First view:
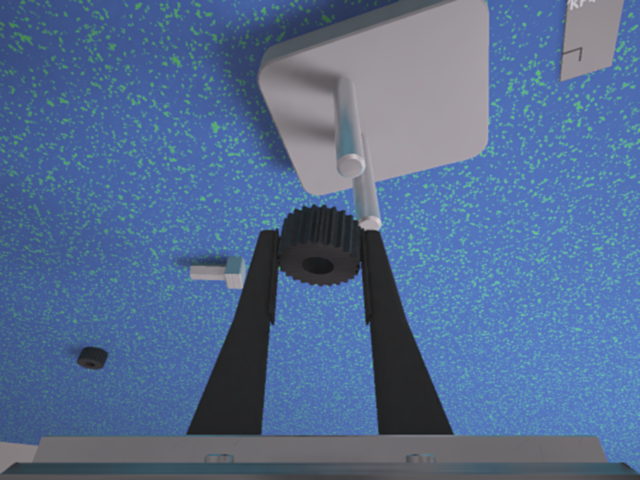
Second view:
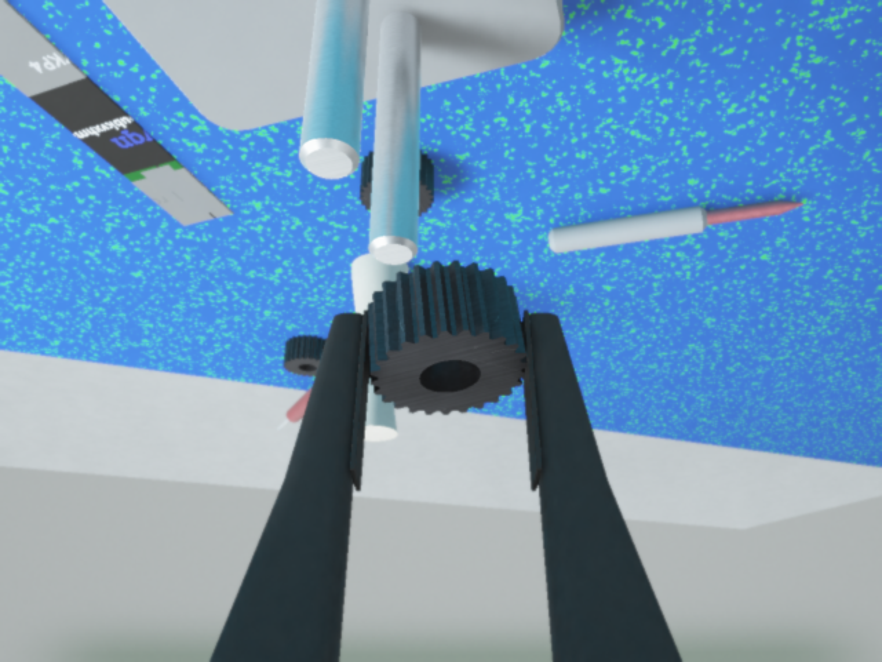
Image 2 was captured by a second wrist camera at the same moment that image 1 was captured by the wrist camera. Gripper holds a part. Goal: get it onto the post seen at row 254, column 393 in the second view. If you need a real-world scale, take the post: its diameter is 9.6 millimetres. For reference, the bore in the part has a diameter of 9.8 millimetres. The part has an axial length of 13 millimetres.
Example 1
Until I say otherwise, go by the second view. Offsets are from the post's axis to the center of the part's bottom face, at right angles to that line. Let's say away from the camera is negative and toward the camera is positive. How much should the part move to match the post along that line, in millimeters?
-11.6 mm
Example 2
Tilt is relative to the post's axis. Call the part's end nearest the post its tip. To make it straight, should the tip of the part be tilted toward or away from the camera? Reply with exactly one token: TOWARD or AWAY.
TOWARD
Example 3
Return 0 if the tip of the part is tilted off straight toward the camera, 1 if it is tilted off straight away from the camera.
1
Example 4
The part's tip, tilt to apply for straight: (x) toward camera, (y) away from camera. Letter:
x
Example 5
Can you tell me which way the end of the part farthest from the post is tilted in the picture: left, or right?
Right
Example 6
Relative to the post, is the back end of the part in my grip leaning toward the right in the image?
Yes
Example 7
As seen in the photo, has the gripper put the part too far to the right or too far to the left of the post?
It has put it too far to the right.
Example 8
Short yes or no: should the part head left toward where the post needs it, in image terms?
Yes
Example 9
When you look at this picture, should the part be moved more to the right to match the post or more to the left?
left
